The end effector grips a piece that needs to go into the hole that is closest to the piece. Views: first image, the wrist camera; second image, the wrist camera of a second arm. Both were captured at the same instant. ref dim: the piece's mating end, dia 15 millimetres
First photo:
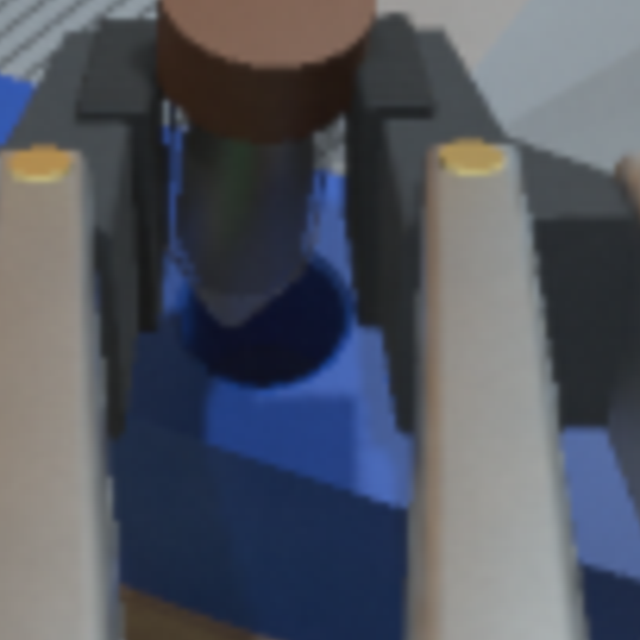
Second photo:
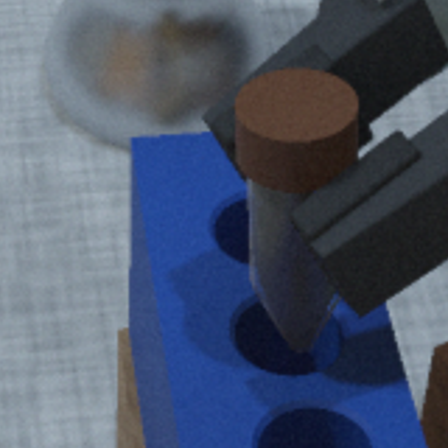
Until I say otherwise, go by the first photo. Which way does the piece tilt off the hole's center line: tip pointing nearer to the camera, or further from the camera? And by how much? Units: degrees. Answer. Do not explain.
nearer, 1 deg

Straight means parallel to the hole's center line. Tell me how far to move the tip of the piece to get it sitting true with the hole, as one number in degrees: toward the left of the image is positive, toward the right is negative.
-5°

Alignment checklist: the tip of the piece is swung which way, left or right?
left
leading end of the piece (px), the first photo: [230, 311]
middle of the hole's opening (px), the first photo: [263, 312]
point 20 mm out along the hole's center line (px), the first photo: [262, 198]
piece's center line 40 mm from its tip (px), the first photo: [261, 45]
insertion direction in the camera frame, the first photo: [0.00, 0.68, 0.73]
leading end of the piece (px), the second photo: [301, 344]
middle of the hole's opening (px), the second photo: [289, 331]
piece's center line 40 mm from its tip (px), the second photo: [297, 141]
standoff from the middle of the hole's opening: 0.3 mm
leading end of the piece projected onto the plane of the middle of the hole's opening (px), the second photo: [300, 345]
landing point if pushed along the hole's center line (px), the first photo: [230, 313]

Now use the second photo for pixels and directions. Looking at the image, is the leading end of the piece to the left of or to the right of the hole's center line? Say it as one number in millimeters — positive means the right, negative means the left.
2.0
